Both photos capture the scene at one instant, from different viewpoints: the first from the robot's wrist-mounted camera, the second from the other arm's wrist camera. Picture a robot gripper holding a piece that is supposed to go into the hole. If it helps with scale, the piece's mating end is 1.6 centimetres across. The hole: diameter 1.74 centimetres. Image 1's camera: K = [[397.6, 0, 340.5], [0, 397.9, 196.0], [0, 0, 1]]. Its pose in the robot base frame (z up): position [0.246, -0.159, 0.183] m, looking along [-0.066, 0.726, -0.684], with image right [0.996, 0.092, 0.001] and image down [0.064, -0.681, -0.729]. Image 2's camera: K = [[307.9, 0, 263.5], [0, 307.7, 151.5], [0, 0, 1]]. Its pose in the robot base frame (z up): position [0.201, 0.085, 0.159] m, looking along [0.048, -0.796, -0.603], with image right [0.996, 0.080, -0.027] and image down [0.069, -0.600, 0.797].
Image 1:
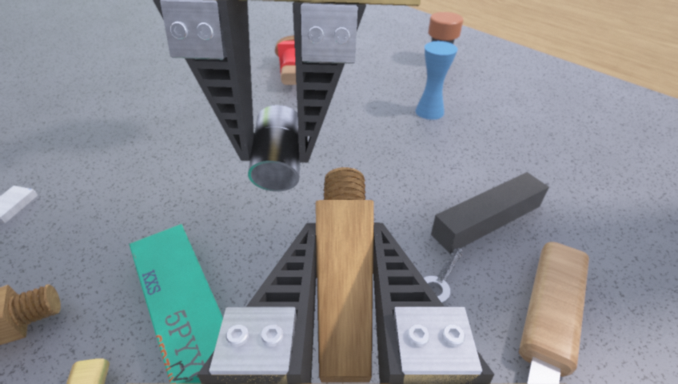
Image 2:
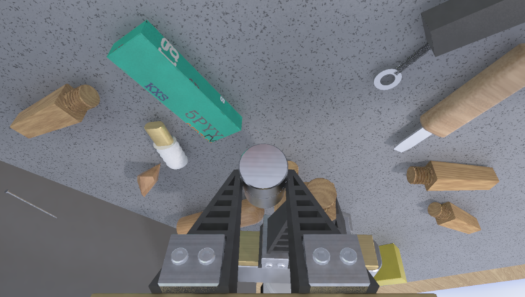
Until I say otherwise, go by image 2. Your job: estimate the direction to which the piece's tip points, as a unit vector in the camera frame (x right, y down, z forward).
[-0.02, -0.38, -0.93]
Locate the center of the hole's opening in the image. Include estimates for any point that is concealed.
(264, 188)
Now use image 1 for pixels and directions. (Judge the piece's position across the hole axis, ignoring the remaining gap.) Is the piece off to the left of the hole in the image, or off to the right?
It's off to the right.
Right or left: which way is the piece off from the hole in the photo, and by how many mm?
Right, 27.2 mm
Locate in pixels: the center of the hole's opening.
(273, 177)
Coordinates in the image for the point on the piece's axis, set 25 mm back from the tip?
(344, 237)
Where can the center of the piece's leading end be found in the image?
(344, 178)
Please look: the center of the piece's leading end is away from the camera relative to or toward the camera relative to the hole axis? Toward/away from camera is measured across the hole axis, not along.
toward
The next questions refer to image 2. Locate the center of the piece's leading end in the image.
(320, 192)
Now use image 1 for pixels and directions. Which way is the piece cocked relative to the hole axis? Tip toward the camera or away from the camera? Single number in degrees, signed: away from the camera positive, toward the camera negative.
-2.2
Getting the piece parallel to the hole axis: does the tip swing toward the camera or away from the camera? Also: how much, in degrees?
away, 2.2°
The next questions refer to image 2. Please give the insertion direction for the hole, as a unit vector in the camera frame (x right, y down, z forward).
[-0.02, -0.41, -0.91]
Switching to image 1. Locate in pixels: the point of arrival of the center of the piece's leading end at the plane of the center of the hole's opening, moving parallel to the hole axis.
(344, 175)
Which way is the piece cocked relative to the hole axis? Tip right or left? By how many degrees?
left, 0.3°
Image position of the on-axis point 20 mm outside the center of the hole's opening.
(268, 221)
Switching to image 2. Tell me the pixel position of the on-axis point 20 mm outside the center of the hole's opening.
(265, 199)
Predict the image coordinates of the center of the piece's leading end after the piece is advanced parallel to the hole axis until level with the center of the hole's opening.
(321, 191)
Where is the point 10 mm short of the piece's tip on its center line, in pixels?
(317, 197)
